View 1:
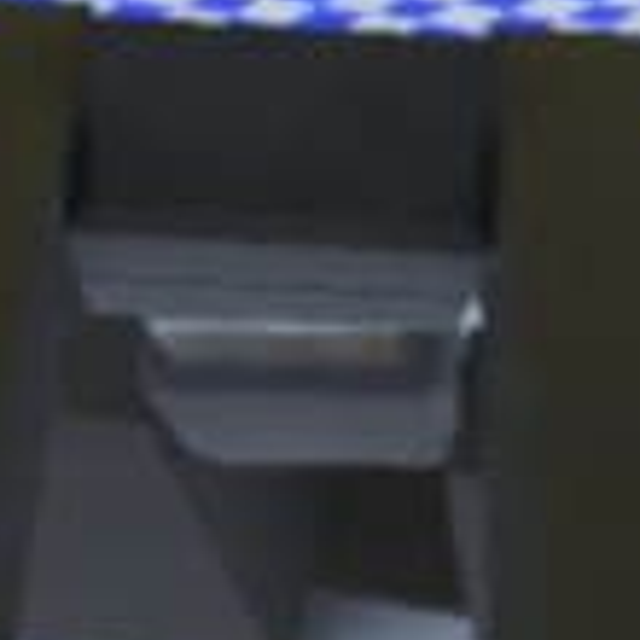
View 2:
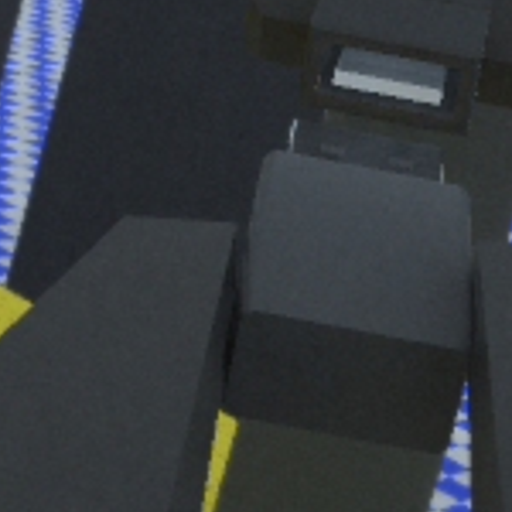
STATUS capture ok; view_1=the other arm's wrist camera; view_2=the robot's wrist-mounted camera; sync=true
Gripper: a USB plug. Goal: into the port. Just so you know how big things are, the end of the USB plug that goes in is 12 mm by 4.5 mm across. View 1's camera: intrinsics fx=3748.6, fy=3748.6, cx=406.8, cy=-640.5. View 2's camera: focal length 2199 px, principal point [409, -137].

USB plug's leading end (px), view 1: [276, 280]
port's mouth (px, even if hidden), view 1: [279, 229]
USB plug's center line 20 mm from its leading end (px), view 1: [305, 344]
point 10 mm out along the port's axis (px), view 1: [278, 258]
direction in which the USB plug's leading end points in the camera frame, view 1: [-0.04, -0.39, -0.92]
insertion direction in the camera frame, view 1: [0.04, -0.35, -0.94]
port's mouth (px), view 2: [388, 80]
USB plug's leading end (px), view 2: [363, 158]
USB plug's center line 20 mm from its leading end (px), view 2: [355, 254]
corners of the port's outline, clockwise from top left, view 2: [323, 42], [461, 68], [452, 119], [315, 92]
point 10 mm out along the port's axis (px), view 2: [375, 120]
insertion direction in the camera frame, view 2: [0.10, -0.23, 0.97]
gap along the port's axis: 18.8 mm
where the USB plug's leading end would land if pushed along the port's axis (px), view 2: [388, 80]
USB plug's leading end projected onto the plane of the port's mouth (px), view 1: [279, 229]

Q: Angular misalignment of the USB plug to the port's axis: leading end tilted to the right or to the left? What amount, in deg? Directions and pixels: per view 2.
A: 4 deg left

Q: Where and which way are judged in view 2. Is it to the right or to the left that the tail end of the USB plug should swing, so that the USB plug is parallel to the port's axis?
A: left

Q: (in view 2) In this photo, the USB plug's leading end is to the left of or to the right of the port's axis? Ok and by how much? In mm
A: 0.0 mm

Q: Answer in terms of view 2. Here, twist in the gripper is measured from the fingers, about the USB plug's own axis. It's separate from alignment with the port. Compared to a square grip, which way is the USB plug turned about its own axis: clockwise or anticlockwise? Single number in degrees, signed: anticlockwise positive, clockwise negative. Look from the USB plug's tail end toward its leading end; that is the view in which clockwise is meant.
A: -7

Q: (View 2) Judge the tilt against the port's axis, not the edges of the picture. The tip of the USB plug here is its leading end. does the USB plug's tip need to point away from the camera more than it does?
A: no

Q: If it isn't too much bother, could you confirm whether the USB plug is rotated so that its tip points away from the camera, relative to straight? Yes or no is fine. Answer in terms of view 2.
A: Yes
